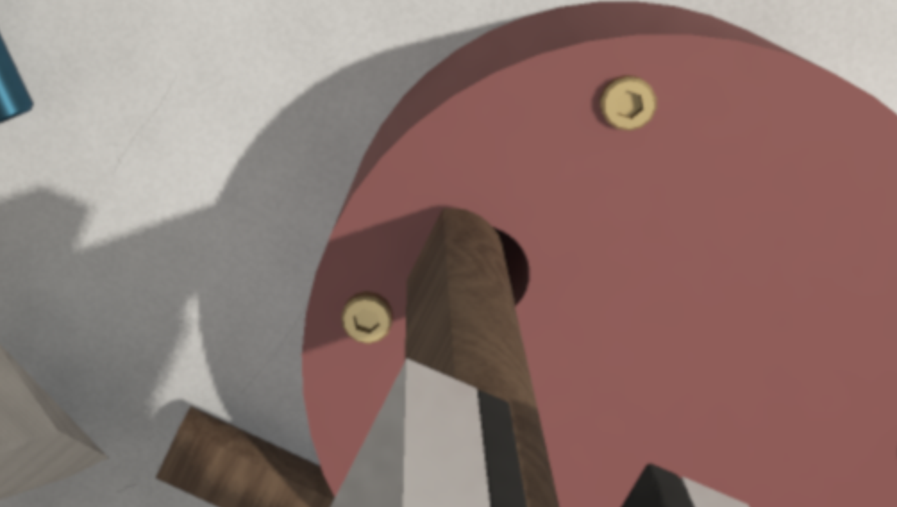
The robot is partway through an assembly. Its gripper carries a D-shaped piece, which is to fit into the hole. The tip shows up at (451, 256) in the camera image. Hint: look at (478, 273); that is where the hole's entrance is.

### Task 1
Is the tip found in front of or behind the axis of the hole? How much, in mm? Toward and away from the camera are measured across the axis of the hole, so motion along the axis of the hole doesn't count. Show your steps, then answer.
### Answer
Tip at (451, 256), hole at (478, 273)
Gap along the axis ≈ 1.7 mm
Pushed straight in, it lands at (451, 251)
Its miss has a component of 21.6 px toward the viewer
Scale that way ≈ 7.7 px/mm
Offset = 21.6 / 7.7 = 2.8 mm
Answer: 2.8 mm in front
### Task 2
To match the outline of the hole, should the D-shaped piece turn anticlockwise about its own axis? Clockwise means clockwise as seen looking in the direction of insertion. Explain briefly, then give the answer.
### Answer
Across its tip, its midline runs from (414, 240) to (487, 272)
Matched to the hole, that would run from (424, 228) to (477, 283)
So it's rolled about 23° anticlockwise
Answer: no
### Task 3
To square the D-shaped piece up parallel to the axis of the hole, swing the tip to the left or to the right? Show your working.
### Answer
Tip at (451, 256)
20 mm back along its center line: (457, 334)
If it were straight, that would be at (446, 330)
The difference has a component of 11.2 px to the right
At about 10.03 px/mm, that's 11.2 / 10.03 = 1.1 mm
Its tail end leans asin(1.1 / 20) = 3° that way, so its tip points to the left
Answer: right
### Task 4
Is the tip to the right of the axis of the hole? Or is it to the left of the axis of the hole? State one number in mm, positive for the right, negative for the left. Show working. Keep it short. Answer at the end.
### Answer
Tip at (451, 256), hole at (478, 273)
Gap along the axis ≈ 1.7 mm
Pushed straight in, it lands at (451, 251)
Its miss has a component of 27.3 px to the left
Scale that way ≈ 8.21 px/mm
Offset = 27.3 / 8.21 = 3.3 mm
Answer: -3.3
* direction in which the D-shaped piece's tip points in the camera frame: [0.01, -0.23, 0.97]
